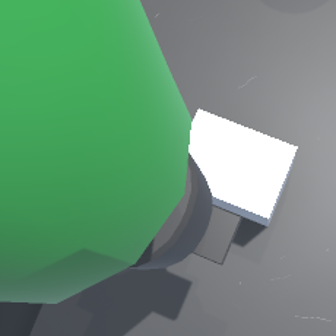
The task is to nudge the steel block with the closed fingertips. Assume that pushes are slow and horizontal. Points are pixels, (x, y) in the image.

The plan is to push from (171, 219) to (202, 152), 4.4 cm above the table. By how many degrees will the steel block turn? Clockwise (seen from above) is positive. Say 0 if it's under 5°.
38
